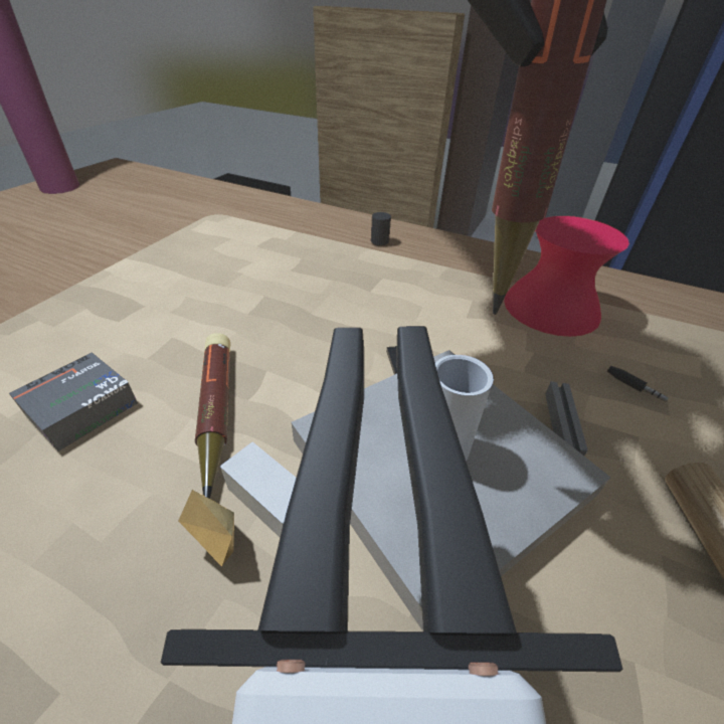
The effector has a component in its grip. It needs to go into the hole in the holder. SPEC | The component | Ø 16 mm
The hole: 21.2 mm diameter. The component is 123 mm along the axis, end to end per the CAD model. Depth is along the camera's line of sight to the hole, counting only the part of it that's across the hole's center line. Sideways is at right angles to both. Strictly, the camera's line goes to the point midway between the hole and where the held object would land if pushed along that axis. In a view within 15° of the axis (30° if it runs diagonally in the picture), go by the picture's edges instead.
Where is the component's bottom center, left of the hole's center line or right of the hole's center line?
Right
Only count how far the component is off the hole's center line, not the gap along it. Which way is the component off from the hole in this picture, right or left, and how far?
Right, 6 mm
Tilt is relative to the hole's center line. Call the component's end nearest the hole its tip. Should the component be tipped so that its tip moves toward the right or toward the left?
Its tip should move toward the left.
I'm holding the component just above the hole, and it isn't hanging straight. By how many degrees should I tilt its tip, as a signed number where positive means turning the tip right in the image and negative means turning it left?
-2°
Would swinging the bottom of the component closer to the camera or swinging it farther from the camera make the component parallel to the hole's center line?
Closer
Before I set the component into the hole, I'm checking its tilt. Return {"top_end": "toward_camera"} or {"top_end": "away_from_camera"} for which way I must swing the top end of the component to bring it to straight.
{"top_end": "away_from_camera"}
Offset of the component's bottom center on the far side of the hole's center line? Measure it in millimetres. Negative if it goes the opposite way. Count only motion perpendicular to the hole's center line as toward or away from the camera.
-1
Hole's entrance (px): [462, 373]
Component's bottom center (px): [494, 313]
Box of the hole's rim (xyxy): [437, 357, 488, 391]
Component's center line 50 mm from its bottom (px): [528, 170]
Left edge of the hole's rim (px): [438, 367]
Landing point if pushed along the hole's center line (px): [475, 378]
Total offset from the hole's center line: 6 mm
